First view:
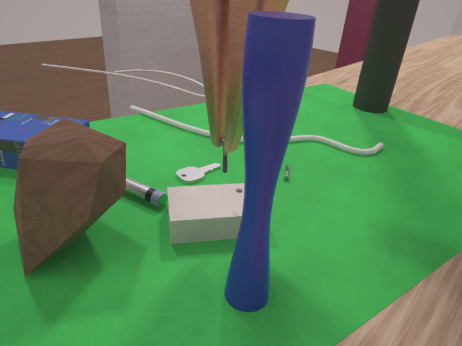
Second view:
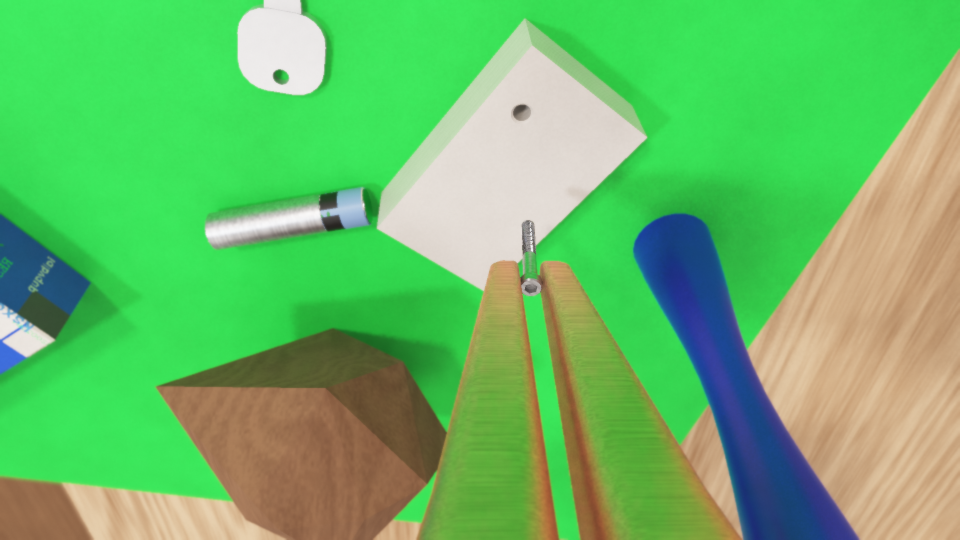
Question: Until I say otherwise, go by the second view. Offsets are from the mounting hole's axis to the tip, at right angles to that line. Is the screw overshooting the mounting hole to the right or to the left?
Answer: left
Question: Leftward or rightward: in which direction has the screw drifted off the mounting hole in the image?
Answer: Leftward
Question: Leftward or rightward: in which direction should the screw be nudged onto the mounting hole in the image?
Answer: Rightward
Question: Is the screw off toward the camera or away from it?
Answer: away
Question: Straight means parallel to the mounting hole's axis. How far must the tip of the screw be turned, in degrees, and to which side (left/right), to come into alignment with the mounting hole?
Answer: 4 degrees, left
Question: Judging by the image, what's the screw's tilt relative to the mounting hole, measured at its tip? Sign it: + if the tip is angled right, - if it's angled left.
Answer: 4°
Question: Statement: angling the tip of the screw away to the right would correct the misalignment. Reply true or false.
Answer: false
